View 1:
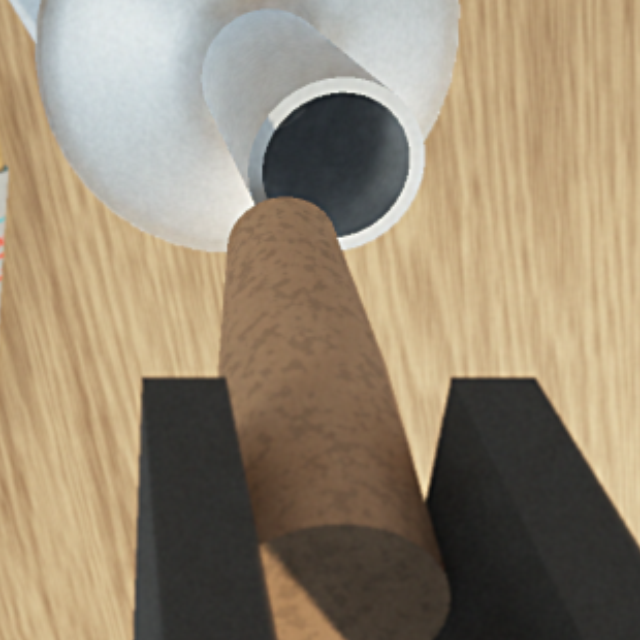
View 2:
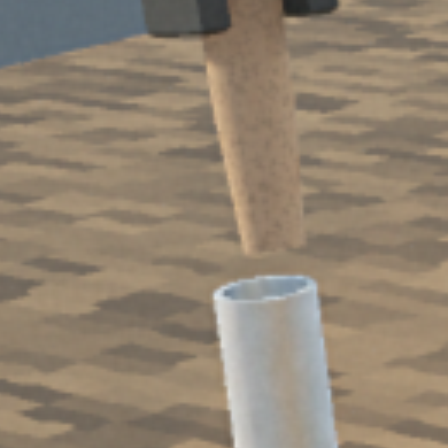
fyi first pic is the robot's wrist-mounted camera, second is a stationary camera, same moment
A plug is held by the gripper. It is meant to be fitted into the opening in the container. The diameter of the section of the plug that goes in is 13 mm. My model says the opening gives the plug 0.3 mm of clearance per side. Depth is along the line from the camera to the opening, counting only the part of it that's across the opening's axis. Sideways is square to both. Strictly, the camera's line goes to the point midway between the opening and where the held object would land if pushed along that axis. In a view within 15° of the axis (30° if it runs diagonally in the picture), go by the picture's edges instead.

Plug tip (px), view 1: (281, 245)
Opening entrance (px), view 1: (335, 167)
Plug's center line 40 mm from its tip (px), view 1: (325, 553)
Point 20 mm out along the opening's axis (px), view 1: (387, 234)
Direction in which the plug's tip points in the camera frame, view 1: [0.07, -0.61, 0.79]
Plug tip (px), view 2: (275, 249)
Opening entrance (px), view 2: (265, 288)
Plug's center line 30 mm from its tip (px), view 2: (248, 64)
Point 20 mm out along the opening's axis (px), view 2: (248, 166)
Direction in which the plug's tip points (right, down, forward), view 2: [0.13, 0.99, 0.11]
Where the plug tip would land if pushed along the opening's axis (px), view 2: (278, 275)
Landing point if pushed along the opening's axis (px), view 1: (274, 231)

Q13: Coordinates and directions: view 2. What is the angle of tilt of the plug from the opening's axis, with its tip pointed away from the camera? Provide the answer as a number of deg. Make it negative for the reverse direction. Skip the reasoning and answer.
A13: -12

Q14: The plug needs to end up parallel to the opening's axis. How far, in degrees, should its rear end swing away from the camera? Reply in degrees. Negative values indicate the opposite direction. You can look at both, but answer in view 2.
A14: -12

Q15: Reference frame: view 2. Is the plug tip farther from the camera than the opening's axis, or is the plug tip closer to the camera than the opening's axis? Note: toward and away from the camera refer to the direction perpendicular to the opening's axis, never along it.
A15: Farther

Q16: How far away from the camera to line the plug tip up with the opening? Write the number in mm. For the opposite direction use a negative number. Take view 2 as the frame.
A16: -8
